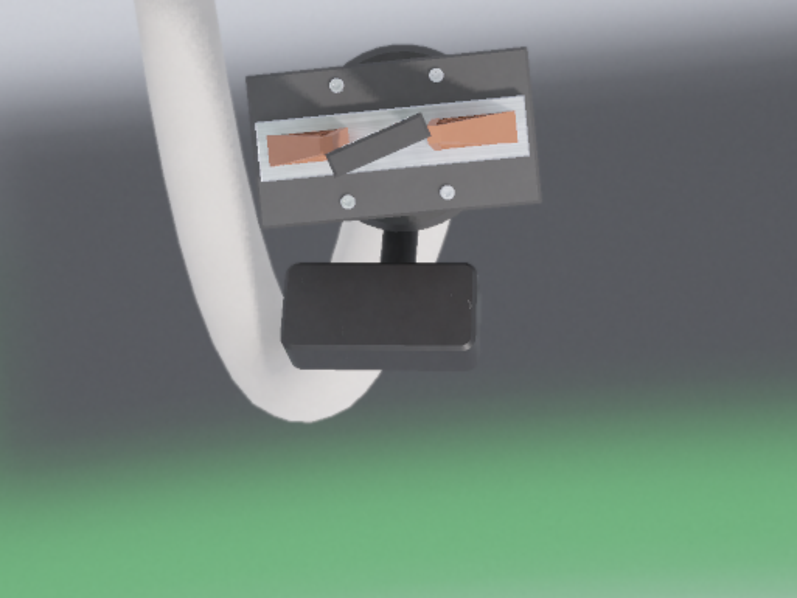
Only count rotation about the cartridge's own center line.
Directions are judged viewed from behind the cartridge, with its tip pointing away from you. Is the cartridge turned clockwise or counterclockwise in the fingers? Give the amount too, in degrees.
18° clockwise

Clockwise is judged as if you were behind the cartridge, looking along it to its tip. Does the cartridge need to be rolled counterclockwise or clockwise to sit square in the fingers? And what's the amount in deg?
18° counterclockwise

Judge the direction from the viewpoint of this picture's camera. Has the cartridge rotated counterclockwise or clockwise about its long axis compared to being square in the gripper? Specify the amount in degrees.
18° counterclockwise

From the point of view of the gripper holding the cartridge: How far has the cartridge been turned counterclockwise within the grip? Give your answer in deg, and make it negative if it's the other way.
-18

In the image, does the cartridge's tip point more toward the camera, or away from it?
Toward
